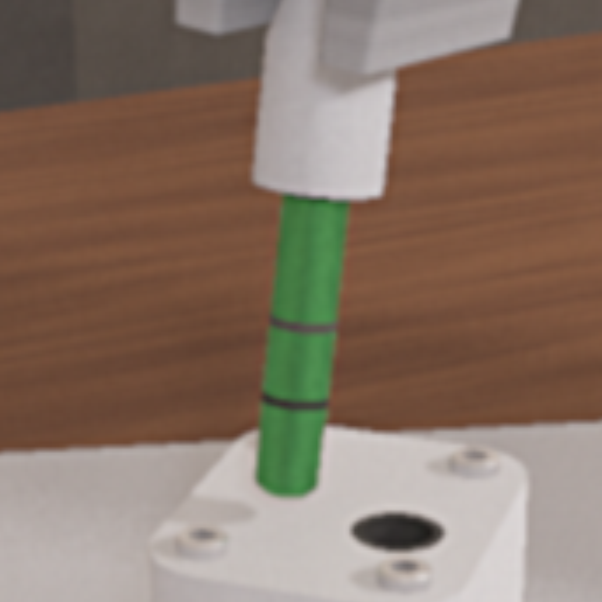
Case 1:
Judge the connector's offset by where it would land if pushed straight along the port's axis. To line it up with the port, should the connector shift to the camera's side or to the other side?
the camera's side

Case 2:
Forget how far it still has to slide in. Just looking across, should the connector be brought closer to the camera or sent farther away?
closer

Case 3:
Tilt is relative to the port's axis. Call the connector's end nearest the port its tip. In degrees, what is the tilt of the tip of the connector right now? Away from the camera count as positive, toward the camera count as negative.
-8°

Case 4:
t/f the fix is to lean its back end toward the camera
true

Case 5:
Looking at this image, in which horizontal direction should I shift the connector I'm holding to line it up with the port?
To the right.

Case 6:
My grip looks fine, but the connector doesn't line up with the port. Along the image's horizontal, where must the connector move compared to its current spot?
To the right of it.

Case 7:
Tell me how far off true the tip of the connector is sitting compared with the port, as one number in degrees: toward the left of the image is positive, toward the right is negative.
6°

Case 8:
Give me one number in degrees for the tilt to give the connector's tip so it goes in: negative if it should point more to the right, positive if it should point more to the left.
-6°

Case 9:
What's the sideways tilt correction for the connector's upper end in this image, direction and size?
Left, 6°
